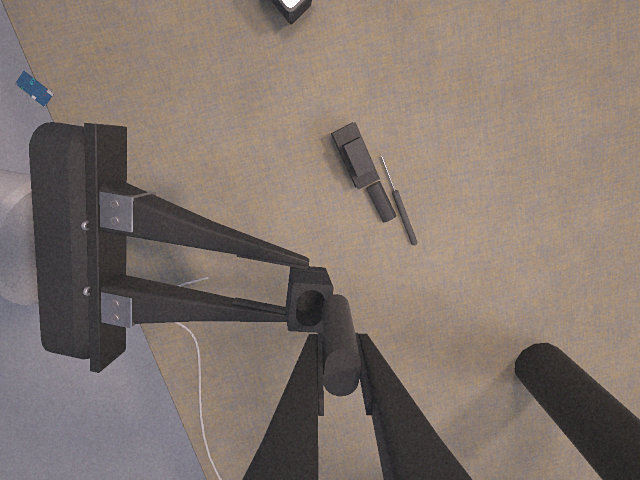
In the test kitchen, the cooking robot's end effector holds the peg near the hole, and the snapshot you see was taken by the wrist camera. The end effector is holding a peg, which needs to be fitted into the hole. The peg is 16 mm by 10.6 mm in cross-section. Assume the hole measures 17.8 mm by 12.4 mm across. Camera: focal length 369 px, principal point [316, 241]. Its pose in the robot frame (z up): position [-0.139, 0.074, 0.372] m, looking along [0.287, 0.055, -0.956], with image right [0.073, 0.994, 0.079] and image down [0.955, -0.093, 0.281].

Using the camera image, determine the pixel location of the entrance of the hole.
[310, 308]
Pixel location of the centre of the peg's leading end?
[335, 312]
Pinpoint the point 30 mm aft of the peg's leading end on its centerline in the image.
[339, 354]
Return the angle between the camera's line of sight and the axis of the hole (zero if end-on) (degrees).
27.3°
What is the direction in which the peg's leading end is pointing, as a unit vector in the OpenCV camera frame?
[0.00, -0.26, 0.97]
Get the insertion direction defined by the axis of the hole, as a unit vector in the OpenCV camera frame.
[-0.12, -0.28, 0.95]
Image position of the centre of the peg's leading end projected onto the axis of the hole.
[314, 326]
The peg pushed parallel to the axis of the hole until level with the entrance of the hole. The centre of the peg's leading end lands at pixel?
[329, 295]
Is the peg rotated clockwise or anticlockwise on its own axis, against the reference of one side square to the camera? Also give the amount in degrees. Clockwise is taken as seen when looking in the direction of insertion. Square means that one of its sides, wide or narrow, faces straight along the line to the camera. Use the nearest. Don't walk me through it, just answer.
clockwise, 12.1°
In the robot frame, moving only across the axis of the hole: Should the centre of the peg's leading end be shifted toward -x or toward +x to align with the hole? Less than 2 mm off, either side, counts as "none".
+x
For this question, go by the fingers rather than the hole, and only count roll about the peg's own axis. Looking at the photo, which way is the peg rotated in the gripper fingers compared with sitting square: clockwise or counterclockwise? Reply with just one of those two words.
clockwise
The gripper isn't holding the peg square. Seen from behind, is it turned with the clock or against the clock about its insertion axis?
It's turned with the clock.
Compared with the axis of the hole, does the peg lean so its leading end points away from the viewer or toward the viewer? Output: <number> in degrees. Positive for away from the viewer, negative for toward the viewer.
+3.1
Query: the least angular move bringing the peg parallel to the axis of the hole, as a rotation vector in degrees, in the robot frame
[-7, 2, 0]
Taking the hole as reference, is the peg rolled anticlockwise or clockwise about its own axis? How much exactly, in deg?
anticlockwise, 1.9°
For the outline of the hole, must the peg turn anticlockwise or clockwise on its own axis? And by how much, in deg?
clockwise, 1.9°
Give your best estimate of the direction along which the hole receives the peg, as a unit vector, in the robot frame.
[0.00, -0.04, -1.00]
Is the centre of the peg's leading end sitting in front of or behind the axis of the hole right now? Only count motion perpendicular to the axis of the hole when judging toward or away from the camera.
in front
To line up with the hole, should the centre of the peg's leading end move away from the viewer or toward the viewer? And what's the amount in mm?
away, 3.3 mm
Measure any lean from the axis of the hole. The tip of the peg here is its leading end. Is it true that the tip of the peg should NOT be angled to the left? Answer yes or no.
no
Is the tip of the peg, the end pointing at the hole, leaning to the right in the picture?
Yes
